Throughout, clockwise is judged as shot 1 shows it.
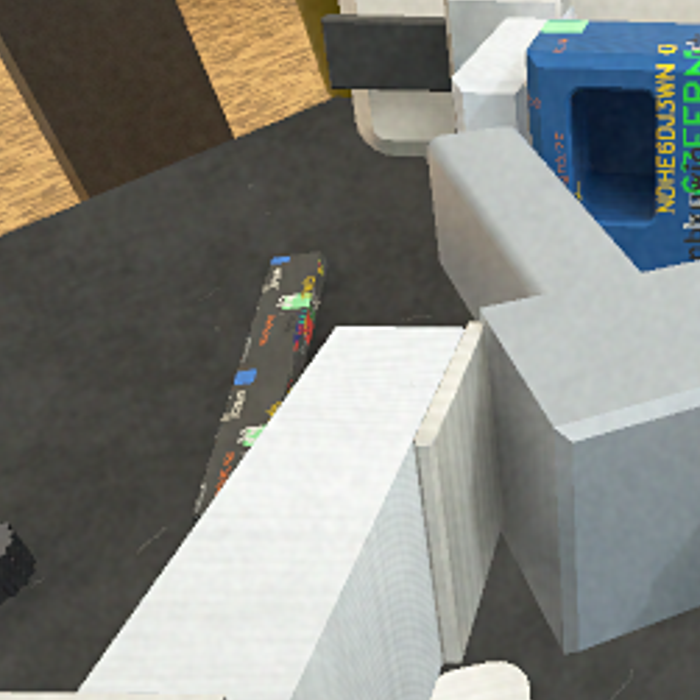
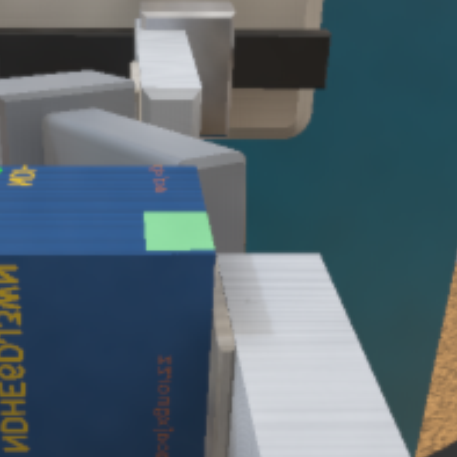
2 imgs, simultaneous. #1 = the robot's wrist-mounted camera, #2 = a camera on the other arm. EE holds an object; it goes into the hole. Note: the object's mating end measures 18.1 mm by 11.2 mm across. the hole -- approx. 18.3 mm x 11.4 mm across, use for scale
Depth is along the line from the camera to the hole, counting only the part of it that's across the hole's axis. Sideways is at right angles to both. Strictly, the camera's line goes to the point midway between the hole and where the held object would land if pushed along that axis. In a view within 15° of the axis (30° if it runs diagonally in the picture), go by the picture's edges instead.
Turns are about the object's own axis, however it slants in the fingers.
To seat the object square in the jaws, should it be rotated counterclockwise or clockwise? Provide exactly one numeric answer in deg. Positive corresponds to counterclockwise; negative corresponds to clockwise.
+2
